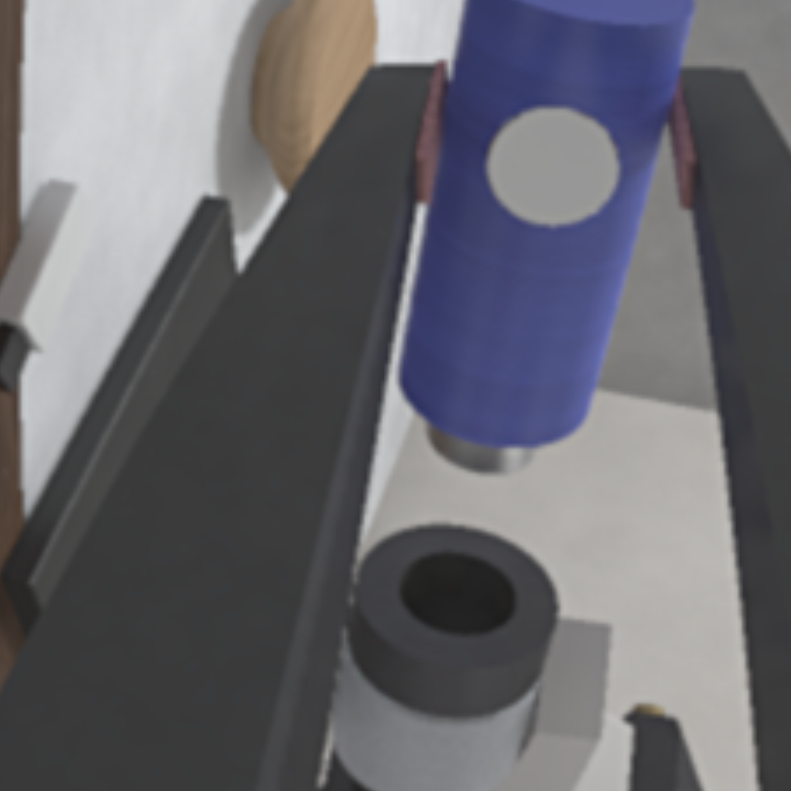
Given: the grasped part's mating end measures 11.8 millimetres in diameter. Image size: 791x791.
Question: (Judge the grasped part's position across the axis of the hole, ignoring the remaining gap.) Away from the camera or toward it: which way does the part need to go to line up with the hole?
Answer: toward
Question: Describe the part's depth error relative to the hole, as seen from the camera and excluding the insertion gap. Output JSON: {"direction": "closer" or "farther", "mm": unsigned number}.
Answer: {"direction": "farther", "mm": 8.1}
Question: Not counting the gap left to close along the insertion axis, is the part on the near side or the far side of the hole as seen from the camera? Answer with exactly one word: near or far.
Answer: far
